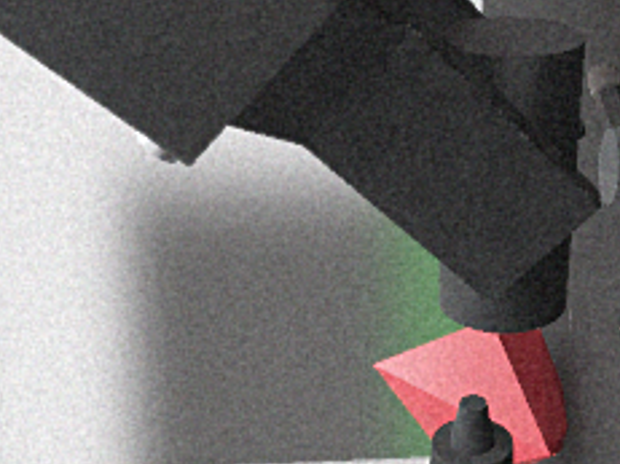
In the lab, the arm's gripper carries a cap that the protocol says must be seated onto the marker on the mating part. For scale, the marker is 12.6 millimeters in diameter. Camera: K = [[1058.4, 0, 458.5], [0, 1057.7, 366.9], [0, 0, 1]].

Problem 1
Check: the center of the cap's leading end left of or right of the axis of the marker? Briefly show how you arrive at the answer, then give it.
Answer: Leading end at [502, 302], marker at [473, 402]
Gap along the axis ≈ 16.8 mm
Pushed straight on, it lands at [498, 412]
Its miss has a component of 25.4 px right
Scale that way ≈ 7.44 px/mm
Offset = 25.4 / 7.44 = 3.4 mm
Answer: Right
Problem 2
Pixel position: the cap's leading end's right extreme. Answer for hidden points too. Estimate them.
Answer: [566, 304]
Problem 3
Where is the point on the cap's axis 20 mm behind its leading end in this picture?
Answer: [507, 149]
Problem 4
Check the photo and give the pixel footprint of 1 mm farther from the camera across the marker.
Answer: 4.3
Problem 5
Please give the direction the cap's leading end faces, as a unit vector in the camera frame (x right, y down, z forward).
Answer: [-0.01, 0.85, 0.53]
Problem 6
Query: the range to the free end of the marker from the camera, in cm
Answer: 14.3 cm
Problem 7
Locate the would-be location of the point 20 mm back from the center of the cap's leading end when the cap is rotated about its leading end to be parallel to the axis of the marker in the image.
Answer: [507, 150]
